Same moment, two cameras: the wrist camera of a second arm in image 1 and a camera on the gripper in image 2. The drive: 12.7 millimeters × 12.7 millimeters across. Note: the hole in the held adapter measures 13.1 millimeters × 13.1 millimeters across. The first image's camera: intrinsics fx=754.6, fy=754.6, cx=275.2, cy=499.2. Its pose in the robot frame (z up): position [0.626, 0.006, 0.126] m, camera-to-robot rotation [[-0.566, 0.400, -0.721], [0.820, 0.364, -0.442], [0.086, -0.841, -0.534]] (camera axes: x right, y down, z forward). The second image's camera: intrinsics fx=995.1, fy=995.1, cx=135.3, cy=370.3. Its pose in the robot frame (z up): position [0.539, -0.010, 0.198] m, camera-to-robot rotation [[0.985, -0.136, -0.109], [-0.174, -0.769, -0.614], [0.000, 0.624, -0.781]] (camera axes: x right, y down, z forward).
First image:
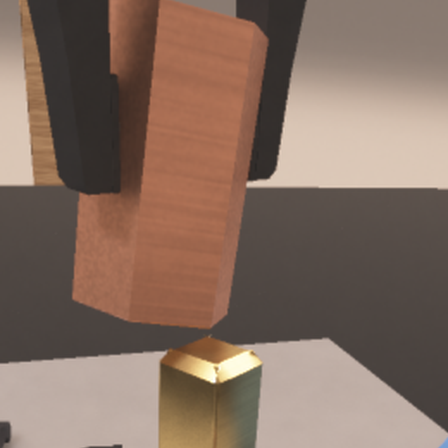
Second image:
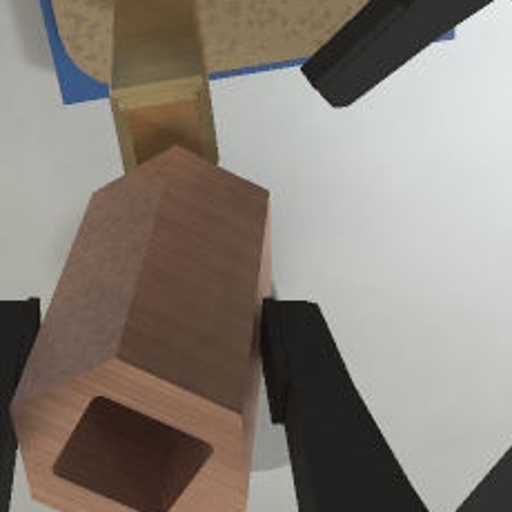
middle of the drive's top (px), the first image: (211, 350)
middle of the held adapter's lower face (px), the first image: (152, 308)
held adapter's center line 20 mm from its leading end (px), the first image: (166, 181)
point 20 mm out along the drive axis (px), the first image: (217, 223)
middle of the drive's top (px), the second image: (165, 135)
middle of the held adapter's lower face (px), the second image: (183, 234)
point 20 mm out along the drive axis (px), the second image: (169, 213)
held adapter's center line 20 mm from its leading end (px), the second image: (162, 326)
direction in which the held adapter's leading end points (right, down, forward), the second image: [0.16, -0.64, 0.75]
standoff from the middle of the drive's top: 3.8 mm
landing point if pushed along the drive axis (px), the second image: (182, 220)
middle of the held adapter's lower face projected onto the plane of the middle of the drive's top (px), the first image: (152, 330)
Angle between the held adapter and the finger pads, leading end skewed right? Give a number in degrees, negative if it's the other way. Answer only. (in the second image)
9.4
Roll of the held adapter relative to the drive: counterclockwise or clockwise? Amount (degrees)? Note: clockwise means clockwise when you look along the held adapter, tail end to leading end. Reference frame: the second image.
34.3° clockwise
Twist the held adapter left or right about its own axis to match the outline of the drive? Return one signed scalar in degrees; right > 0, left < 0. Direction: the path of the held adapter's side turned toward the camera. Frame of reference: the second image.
-34.3
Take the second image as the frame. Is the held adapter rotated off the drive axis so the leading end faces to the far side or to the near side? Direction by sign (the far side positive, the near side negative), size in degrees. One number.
-1.1
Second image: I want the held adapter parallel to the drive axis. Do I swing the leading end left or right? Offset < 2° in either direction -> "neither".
left
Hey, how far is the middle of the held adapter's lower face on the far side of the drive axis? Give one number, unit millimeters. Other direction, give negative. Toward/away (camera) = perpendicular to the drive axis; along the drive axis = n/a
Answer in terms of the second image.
12.5
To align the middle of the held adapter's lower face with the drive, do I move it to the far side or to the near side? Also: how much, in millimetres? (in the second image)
12.5 mm to the near side
